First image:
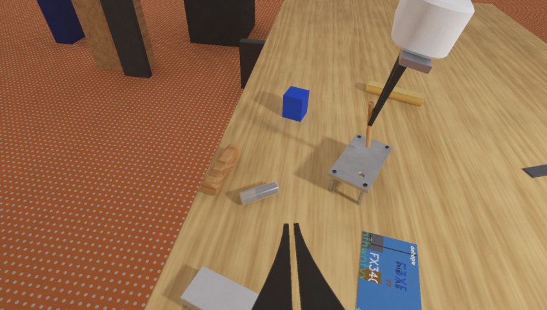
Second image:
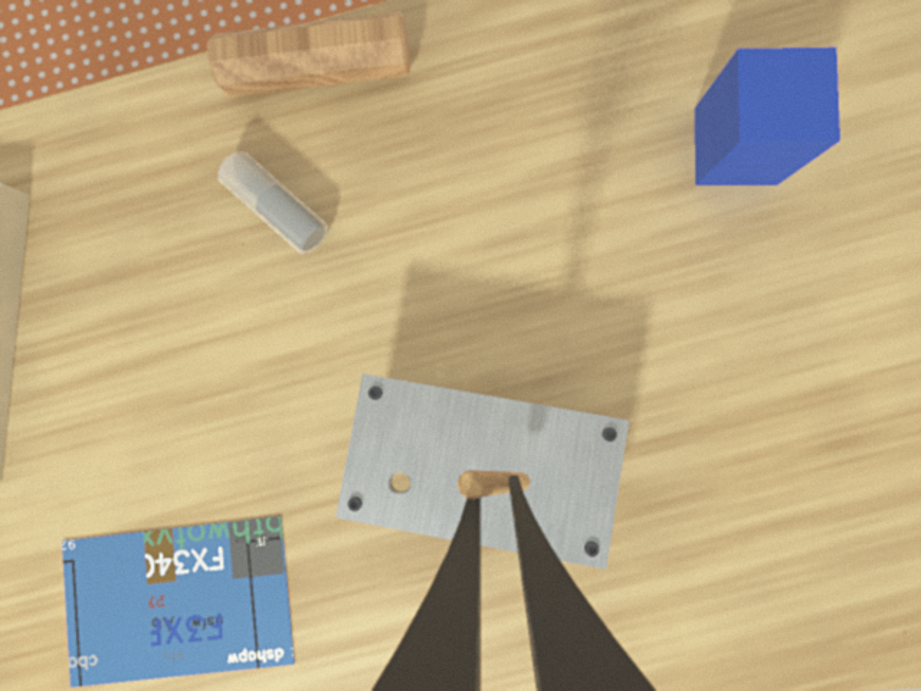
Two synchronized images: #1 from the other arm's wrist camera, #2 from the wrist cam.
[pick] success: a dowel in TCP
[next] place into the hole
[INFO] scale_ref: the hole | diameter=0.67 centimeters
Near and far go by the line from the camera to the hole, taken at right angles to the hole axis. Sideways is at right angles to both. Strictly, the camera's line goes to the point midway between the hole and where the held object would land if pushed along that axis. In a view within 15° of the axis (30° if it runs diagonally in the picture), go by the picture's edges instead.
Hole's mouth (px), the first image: (361, 174)
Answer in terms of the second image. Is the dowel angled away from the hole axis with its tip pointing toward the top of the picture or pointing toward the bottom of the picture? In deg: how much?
Down, 8.2 deg
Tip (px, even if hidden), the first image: (367, 146)
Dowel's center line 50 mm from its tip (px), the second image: (488, 483)
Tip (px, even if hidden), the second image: (521, 481)
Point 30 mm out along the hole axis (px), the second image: (382, 501)
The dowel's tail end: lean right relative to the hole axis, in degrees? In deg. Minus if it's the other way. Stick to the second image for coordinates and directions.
-11.5
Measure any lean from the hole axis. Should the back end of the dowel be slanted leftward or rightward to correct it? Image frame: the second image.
It should be slanted rightward.
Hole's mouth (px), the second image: (399, 483)
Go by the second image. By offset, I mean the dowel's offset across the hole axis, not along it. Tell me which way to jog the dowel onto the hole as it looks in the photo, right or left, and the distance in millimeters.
Left, 38.7 millimeters
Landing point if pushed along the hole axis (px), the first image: (365, 153)
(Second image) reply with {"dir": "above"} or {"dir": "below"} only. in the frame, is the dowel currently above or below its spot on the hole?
{"dir": "above"}
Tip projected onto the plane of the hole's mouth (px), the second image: (519, 475)
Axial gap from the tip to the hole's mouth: 11.1 mm
